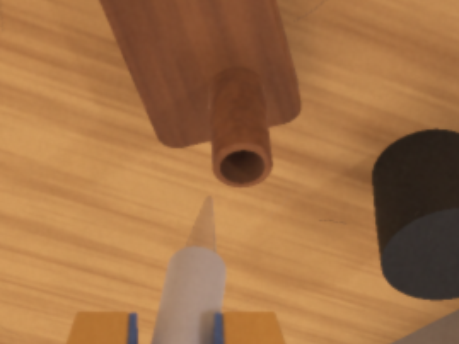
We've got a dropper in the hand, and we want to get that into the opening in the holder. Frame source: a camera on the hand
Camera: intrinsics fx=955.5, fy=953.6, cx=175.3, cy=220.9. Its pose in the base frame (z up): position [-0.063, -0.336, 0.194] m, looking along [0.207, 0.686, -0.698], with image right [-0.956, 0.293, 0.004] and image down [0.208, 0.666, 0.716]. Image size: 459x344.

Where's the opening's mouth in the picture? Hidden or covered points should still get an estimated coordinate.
(242, 167)
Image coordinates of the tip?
(209, 198)
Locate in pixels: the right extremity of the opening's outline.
(265, 165)
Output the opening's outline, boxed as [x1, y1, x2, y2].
[220, 150, 265, 183]
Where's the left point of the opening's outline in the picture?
(219, 168)
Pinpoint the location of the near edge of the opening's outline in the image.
(241, 150)
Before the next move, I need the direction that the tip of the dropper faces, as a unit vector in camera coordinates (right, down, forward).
[0.12, -0.56, 0.82]
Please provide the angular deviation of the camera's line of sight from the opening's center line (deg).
43°
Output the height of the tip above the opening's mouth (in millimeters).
12.9 mm
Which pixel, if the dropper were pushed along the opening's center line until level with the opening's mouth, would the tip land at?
(207, 157)
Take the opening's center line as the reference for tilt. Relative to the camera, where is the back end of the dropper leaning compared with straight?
Toward the camera
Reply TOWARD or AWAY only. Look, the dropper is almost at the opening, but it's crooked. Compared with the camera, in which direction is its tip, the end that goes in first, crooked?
AWAY
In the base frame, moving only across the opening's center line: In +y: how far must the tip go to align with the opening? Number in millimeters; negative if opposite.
5.1
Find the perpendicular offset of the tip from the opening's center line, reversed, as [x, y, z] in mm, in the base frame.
[-6.6, 5.1, 0.0]
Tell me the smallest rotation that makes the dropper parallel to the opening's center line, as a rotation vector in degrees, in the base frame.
[-13, -4, 0]
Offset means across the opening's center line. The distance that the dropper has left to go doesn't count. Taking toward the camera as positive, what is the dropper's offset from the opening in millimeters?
3.6 mm
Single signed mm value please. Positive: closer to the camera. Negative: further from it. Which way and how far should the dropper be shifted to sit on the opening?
-3.6
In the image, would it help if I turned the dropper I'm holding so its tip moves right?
No
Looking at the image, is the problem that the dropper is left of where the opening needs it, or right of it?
It's left of it.
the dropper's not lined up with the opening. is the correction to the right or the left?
to the right
